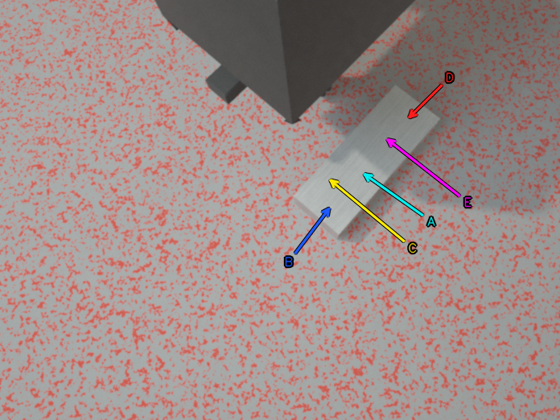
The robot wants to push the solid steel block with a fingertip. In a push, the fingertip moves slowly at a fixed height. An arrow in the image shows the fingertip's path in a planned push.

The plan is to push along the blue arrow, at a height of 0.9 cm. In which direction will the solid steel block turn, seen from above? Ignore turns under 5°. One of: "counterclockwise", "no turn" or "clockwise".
no turn

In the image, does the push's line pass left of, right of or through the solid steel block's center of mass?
Through it

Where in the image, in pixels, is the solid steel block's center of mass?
(366, 161)

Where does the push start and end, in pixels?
From (295, 252) to (328, 208)
